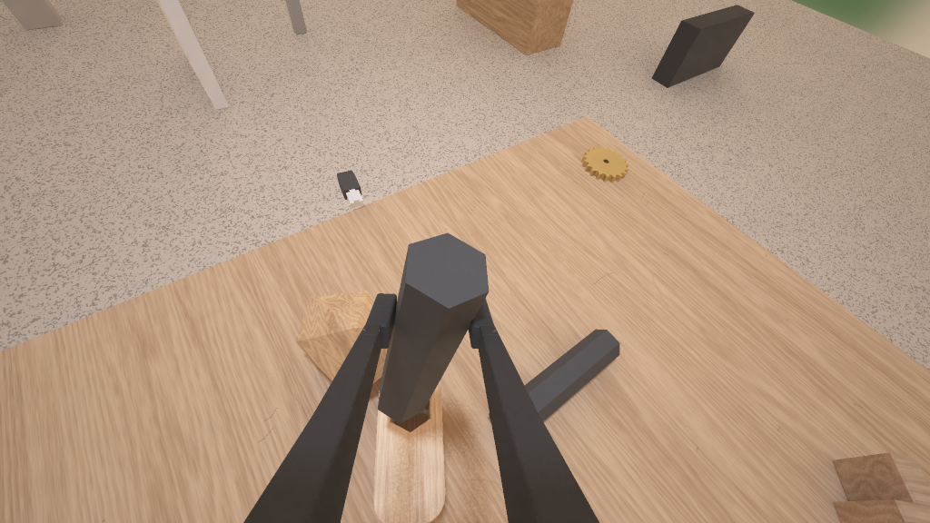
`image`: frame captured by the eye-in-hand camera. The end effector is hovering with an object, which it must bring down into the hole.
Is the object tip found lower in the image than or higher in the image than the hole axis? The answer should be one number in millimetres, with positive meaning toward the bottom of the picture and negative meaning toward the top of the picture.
2.9
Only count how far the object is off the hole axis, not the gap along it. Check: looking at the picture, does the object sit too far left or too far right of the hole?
Too far left
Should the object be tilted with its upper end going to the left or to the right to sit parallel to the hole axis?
Left
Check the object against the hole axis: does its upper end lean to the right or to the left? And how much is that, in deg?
9° right
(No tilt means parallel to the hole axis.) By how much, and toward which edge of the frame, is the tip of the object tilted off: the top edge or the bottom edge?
3° toward the bottom edge
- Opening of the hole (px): [410, 407]
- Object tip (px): [401, 396]
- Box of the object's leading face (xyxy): [377, 372, 424, 422]
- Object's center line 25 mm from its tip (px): [408, 378]
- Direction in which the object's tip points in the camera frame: [-0.26, 0.61, 0.75]
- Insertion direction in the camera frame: [-0.11, 0.57, 0.81]
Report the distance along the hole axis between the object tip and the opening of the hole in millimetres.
Can't tell exactly from nearly end-on: roughly 19 to 42 mm. A look from the side would help.
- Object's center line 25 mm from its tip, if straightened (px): [398, 381]
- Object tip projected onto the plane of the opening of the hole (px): [404, 412]
